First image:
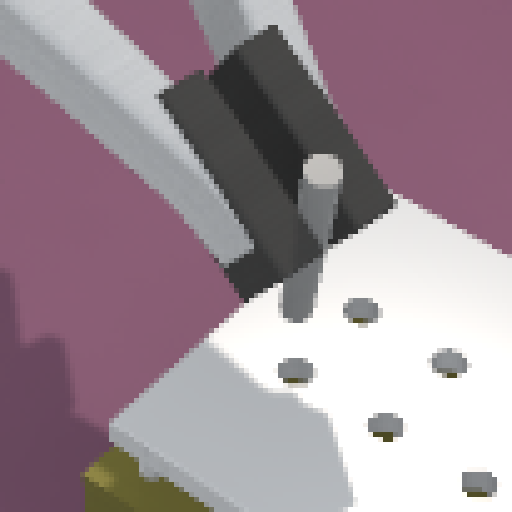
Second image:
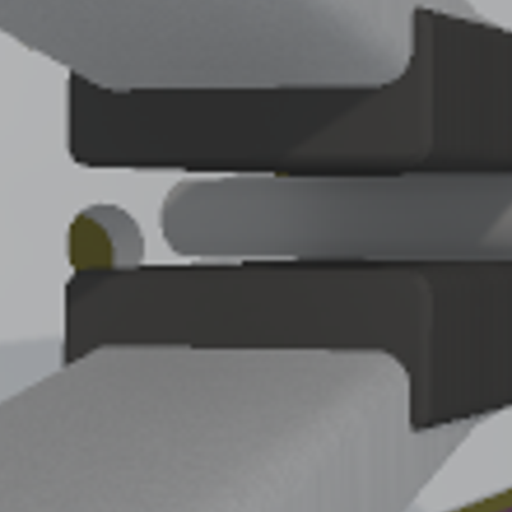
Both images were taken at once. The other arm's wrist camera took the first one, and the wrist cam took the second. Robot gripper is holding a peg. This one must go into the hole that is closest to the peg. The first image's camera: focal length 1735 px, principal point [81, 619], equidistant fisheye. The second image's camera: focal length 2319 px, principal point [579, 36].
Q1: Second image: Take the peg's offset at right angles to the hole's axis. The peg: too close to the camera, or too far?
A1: Too close
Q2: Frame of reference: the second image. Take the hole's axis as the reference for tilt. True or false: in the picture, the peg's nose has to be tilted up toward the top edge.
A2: False
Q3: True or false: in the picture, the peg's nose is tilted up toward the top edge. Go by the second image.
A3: True
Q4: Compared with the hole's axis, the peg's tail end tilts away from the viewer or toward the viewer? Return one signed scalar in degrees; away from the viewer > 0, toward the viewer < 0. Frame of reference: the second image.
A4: 12
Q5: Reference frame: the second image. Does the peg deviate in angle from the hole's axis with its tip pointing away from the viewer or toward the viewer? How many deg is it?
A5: Toward, 12 degrees
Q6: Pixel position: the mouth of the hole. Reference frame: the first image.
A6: [296, 371]
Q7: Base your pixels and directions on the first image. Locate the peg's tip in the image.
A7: [296, 307]
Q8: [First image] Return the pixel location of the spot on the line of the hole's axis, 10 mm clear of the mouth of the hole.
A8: [298, 335]
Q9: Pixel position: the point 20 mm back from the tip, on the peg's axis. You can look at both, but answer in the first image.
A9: [307, 254]
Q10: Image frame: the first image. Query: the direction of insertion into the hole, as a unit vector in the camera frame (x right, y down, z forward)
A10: [0.05, 0.56, 0.83]
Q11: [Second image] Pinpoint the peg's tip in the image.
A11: [189, 217]
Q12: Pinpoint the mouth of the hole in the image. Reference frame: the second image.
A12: [105, 245]
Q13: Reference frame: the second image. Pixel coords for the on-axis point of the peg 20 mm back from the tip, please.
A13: [377, 217]
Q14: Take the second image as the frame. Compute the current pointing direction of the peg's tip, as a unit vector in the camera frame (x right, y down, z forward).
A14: [-0.80, 0.05, 0.60]
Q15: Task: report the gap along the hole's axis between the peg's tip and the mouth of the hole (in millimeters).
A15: 16.6 mm
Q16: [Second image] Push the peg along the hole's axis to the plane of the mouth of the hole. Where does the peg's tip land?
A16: [96, 246]
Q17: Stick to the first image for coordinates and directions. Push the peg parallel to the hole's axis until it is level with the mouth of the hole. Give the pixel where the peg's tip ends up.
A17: [292, 369]
